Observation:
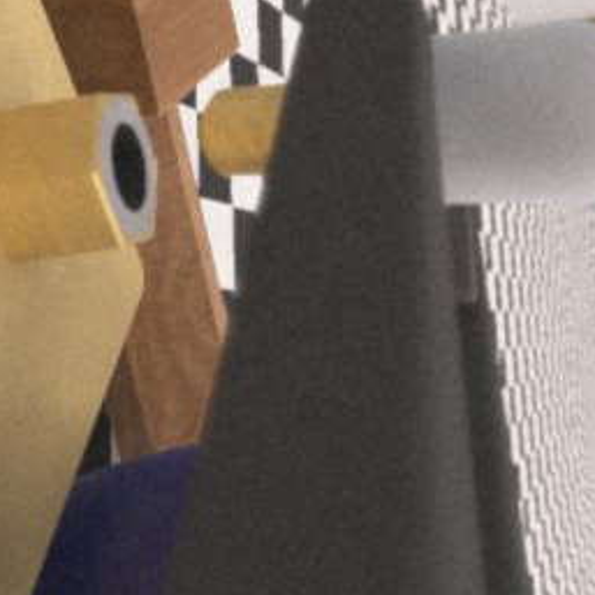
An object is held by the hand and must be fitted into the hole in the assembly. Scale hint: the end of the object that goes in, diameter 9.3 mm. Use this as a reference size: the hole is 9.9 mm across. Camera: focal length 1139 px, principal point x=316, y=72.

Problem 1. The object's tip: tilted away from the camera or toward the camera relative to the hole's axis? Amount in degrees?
away, 16°

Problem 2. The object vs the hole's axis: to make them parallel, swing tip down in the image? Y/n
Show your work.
Tip at x=216, y=133
30 mm back along its center line: x=486, y=116
If it were straight, that would be at x=500, y=86
The difference has a component of 26.7 px down in the image
At about 10.39 px/mm, that's 26.7 / 10.39 = 2.6 mm
Its tail end leans asin(2.6 / 30) = 5° that way, so its tip points up in the image
Final answer: yes

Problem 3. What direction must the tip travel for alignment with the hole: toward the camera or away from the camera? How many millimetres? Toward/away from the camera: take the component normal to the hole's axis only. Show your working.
Tip at x=216, y=133, hole at x=129, y=167
Gap along the axis ≈ 10.8 mm
Pushed straight in, it lands at x=120, y=148
Its miss has a component of 5.9 px toward the camera
Scale that way ≈ 3.48 px/mm
Offset = 5.9 / 3.48 = 1.7 mm
Final answer: away, 1.7 mm
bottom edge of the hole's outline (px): x=136, y=212
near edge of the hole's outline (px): x=111, y=170
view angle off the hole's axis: 68°
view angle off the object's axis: 57°
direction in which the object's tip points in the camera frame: [-0.88, 0.08, 0.47]
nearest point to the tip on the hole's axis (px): x=224, y=152
